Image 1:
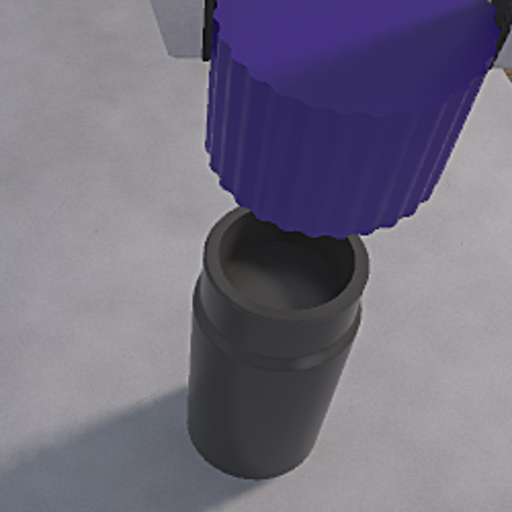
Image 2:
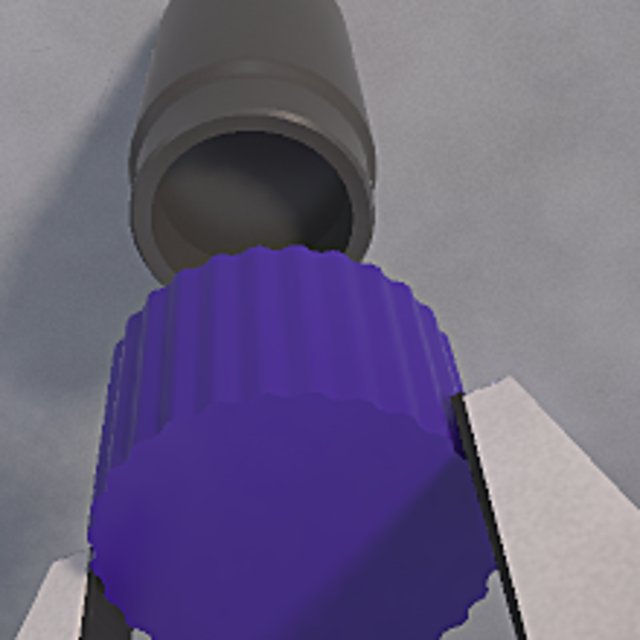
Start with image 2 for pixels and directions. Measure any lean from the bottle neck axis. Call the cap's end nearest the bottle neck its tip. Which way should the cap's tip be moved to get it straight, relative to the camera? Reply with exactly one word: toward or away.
away
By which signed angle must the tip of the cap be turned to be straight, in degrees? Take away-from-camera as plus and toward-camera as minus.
+2.6°
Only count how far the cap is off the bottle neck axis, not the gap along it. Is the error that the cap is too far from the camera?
Yes
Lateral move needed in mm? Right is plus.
-3.9 mm
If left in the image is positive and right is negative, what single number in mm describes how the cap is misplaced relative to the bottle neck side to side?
-3.9 mm
